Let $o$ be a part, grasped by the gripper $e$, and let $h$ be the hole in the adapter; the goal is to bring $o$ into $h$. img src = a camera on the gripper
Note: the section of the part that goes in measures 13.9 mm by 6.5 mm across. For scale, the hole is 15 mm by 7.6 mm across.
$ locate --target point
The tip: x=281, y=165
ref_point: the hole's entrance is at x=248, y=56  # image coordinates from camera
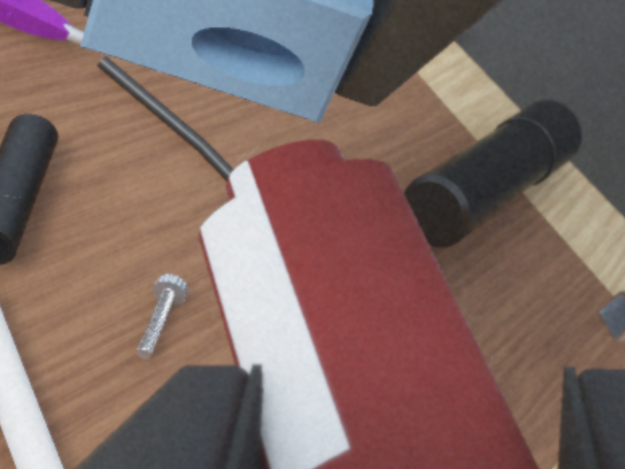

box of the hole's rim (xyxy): [191, 27, 305, 85]
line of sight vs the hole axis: 36 deg
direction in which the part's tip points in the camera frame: [-0.33, -0.63, 0.71]

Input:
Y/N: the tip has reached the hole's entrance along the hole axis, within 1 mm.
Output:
no
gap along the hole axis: 18.9 mm

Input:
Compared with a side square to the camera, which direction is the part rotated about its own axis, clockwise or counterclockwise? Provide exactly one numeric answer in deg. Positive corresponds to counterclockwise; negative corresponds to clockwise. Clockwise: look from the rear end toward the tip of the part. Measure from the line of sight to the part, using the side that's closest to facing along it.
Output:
-2

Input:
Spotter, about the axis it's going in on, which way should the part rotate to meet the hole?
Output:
Clockwise

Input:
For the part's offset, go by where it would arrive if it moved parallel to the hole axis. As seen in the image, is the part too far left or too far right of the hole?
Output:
Too far right

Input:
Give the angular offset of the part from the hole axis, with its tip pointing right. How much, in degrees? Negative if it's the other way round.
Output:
-20

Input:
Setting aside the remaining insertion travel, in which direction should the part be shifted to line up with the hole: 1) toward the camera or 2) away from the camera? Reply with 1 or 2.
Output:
1

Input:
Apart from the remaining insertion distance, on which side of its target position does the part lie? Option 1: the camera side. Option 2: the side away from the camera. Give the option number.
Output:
2
